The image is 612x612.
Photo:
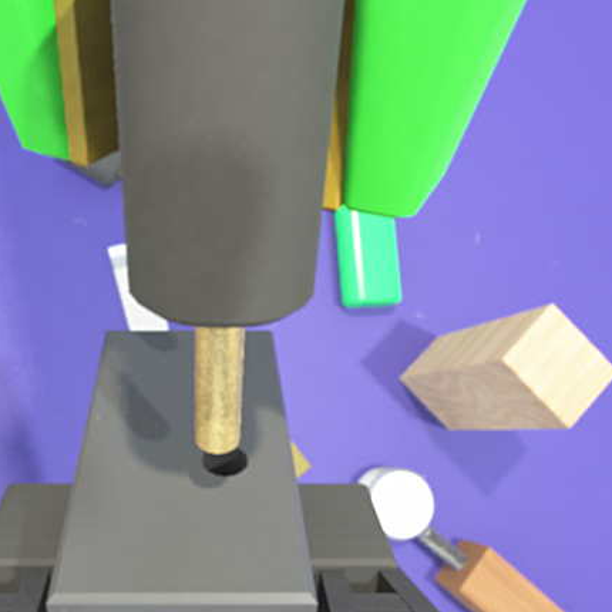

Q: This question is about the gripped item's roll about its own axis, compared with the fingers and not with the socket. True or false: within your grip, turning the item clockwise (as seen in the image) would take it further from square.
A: False

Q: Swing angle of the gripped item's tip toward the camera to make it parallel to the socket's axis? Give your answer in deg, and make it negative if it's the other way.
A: 0

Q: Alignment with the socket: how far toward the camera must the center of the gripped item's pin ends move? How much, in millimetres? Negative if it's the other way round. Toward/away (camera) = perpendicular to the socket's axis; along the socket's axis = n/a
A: -6.6

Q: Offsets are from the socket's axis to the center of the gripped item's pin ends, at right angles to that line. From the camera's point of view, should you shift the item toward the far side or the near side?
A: The far side

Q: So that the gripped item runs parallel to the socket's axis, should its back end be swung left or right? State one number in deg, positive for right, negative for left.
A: 0

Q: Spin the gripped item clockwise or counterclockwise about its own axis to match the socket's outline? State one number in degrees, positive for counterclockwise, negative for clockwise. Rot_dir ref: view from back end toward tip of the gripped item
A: 1
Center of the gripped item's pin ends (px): (217, 385)
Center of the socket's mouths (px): (222, 408)
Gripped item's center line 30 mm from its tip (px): (223, 108)
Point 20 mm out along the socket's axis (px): (225, 263)
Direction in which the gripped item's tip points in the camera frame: [0.00, 0.84, 0.54]
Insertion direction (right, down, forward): [0.00, 0.84, 0.54]
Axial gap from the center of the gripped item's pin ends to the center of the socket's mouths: 8.3 mm
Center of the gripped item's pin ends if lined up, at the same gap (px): (223, 353)
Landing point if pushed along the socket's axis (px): (216, 443)
